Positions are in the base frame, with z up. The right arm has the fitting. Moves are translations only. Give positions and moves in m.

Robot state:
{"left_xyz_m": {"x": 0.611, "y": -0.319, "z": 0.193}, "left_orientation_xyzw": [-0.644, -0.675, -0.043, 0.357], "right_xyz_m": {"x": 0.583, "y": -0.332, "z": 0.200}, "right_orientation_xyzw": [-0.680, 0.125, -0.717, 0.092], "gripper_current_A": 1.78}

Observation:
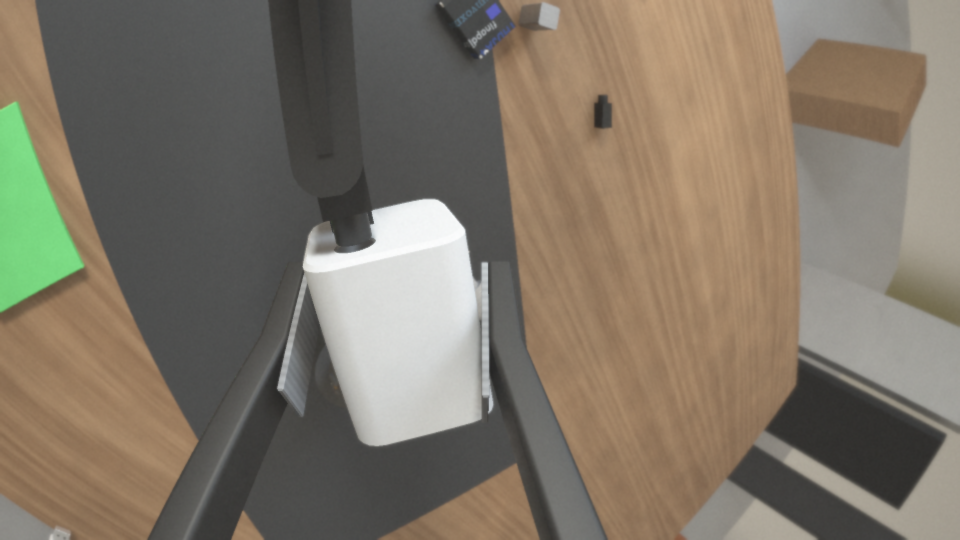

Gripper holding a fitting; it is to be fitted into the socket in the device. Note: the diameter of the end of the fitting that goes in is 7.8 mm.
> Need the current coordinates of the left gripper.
{"x": 0.611, "y": -0.319, "z": 0.193}
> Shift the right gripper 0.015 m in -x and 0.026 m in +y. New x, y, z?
{"x": 0.568, "y": -0.306, "z": 0.200}
